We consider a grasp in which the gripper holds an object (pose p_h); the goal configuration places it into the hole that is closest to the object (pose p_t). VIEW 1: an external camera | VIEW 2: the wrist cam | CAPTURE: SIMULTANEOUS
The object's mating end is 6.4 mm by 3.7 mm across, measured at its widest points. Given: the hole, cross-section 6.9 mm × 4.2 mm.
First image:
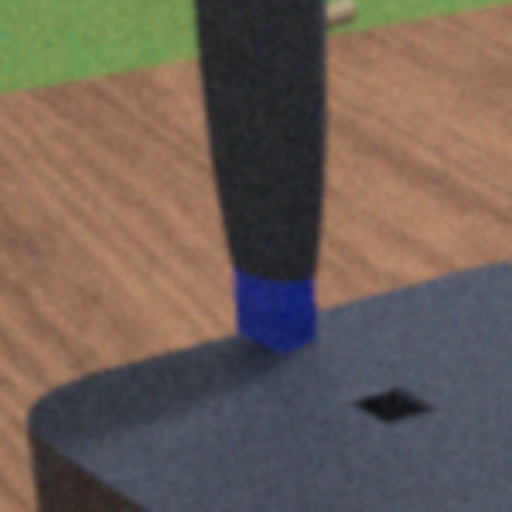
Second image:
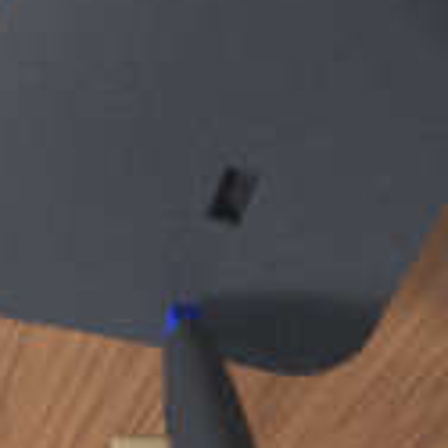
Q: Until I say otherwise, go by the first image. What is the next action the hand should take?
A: Swing the object's back end 2 degrees to the left and 5 degrees further from the camera, pivoting on its tip. Twist it 11 degrees clockwise, as seen from its back end. Shift the object 8.8 mm to the right and 16.9 mm nearer to the camera. Then push it straight in.
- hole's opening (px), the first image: (389, 403)
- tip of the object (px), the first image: (277, 336)
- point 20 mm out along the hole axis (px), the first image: (369, 166)
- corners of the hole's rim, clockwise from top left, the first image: (345, 398), (389, 385), (434, 408), (389, 422)
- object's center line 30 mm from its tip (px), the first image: (259, 5)
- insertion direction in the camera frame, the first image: [0.09, 0.97, 0.24]
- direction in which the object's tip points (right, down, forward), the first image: [0.05, 0.94, 0.32]
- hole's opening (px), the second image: (235, 198)
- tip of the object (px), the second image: (181, 325)
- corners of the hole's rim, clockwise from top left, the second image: (228, 169), (261, 178), (241, 226), (208, 218)
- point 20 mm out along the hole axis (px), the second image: (258, 278)
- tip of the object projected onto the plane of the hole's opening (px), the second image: (181, 323)
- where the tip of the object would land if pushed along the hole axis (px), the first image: (277, 341)
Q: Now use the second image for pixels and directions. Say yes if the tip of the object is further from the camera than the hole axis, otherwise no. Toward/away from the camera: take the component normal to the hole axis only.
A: yes
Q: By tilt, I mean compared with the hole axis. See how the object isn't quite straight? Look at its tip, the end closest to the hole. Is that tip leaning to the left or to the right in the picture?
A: Left
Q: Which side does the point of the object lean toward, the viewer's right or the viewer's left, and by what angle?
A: The viewer's left, 3°
